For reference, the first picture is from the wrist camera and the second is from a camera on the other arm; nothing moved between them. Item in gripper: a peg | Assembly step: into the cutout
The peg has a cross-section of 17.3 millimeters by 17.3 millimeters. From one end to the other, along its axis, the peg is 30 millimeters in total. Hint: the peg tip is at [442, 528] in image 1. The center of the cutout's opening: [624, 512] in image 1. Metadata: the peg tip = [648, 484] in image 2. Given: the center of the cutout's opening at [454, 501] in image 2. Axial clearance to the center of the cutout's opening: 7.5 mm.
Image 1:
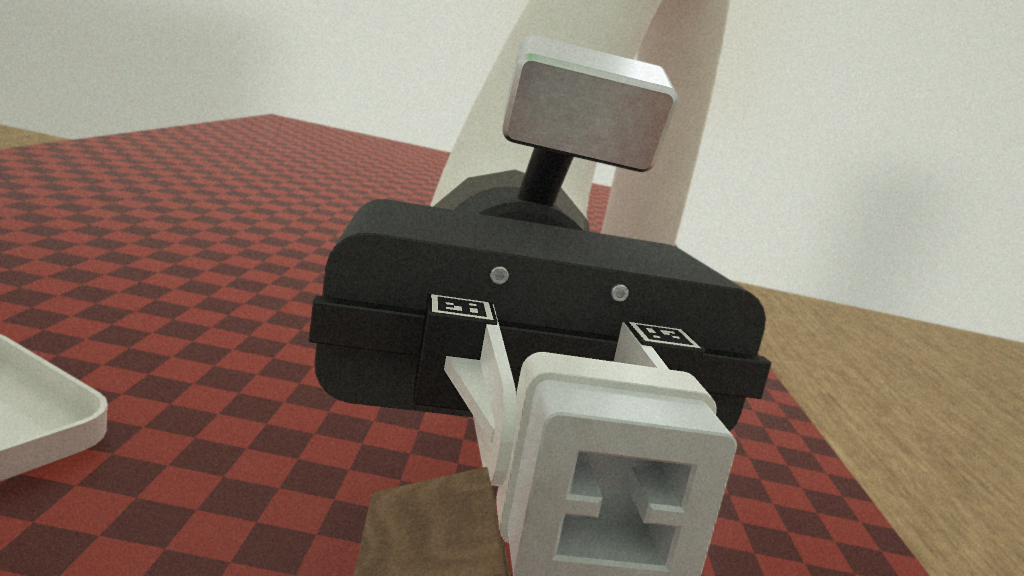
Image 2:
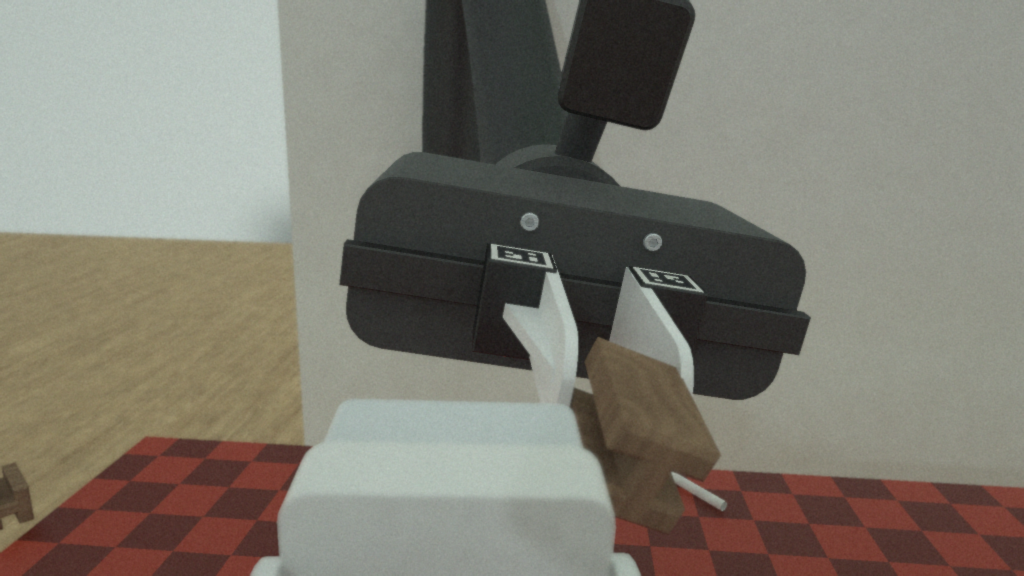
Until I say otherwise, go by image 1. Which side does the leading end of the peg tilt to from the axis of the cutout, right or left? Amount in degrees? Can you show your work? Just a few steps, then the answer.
Leading end at [442, 528]
10 mm back along its center line: [442, 565]
If it were straight, that would be at [441, 570]
The difference has a component of 2.1 px right
At about 7.31 px/mm, that's 2.1 / 7.31 = 0.3 mm
Its back end leans asin(0.3 / 10) = 2° that way, so its leading end points left
Answer: Left, 2 deg
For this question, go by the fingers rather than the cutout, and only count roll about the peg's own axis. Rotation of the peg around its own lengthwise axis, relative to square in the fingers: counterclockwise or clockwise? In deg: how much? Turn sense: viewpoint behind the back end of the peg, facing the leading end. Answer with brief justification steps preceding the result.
Across its leading end, its midline runs from [393, 539] to [490, 516]
Square in the fingers, that would run from [392, 528] to [491, 527]
So it's rolled about 14° counterclockwise
Answer: Counterclockwise, 14 deg
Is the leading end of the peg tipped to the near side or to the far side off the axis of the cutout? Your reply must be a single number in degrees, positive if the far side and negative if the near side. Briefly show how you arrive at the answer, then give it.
If it were straight, the peg would be seen about 34° from end-on
It's seen about 29° from end-on
Its back end leans 34 - 29 = 5° to the near side, so its leading end points to the far side
Answer: 5
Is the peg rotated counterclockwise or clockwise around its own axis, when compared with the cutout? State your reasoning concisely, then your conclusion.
Across its leading end, its midline runs from [393, 539] to [490, 516]
Matched to the cutout, that would run from [392, 522] to [491, 533]
So it's rolled about 21° counterclockwise
Answer: Counterclockwise
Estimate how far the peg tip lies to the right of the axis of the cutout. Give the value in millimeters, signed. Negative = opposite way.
-28.8
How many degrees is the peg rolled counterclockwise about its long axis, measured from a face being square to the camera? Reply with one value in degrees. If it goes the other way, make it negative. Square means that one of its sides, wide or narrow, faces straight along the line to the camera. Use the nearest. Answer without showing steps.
13
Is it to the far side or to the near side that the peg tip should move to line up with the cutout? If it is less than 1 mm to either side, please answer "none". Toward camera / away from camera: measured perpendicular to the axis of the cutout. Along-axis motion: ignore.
Far side
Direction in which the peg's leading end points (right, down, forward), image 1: [-0.10, -0.18, 0.98]
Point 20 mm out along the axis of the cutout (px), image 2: [459, 431]
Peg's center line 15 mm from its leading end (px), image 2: [630, 429]
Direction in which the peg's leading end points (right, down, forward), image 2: [0.04, 0.39, -0.92]
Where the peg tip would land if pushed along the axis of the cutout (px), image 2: [659, 513]
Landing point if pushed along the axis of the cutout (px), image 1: [443, 500]
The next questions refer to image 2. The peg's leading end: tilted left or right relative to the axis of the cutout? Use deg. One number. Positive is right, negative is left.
-1
